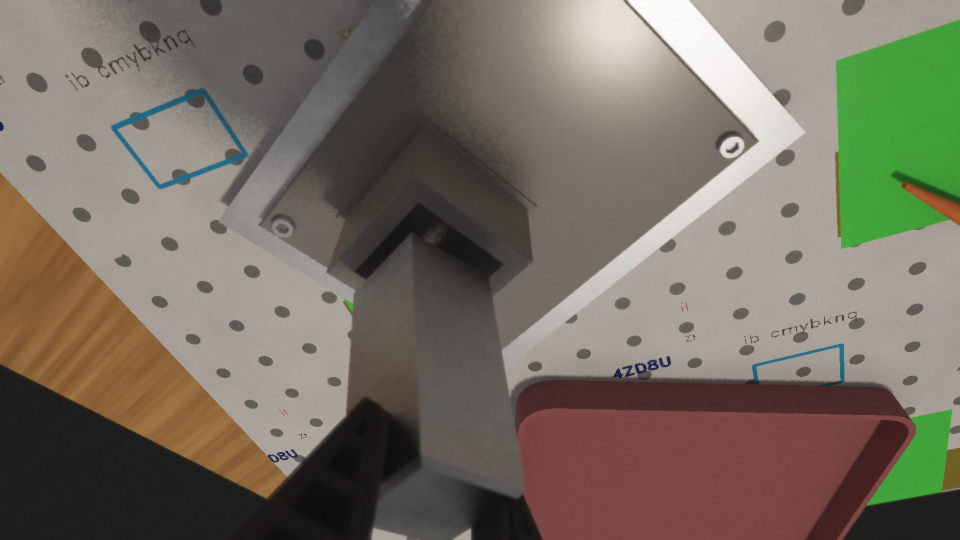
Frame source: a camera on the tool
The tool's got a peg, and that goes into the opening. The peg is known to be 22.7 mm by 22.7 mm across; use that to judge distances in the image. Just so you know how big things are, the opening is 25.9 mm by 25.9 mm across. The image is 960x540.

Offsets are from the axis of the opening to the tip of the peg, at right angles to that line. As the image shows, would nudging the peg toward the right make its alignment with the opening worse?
No
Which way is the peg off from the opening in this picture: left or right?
left
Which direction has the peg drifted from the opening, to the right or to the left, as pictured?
It has drifted to the left.
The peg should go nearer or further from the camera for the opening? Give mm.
Nearer, 1.3 mm.
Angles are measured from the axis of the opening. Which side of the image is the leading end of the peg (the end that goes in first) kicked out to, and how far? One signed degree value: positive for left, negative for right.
8°
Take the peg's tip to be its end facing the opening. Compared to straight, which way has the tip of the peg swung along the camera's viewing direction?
Toward the camera
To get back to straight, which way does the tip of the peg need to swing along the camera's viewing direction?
Away from the camera
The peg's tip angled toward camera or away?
toward
